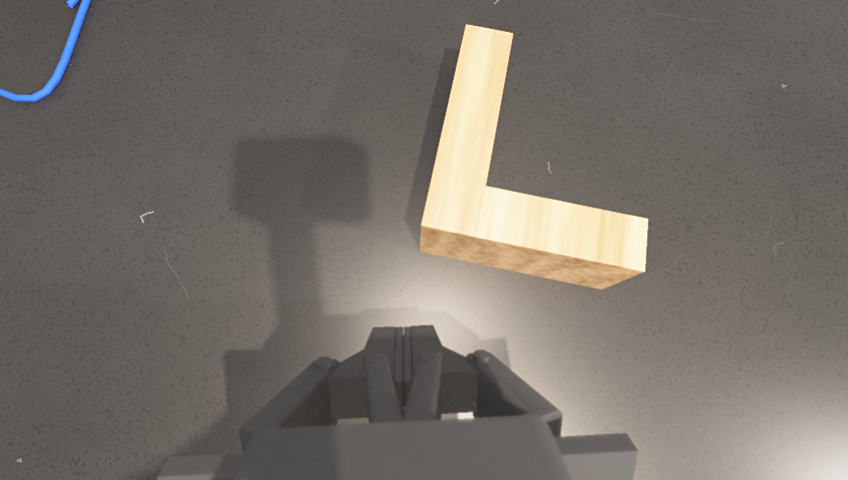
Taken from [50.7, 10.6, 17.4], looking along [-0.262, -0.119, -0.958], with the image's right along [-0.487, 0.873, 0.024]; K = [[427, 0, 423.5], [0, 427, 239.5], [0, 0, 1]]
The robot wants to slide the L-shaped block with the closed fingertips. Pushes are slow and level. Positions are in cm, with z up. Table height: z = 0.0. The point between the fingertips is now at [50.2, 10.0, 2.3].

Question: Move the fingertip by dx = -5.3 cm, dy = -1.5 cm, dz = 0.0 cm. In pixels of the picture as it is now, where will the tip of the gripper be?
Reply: [439, 199]

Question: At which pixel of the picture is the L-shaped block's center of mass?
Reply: [497, 182]

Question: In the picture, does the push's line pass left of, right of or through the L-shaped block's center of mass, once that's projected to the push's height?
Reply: Left of it

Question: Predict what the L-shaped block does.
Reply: It slides, and turns clockwise by about 15° (seen from above).

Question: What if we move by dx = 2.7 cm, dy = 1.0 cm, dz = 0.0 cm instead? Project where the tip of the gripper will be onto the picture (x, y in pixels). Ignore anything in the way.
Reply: [389, 434]

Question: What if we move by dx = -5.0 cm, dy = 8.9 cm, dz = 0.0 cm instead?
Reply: [695, 342]
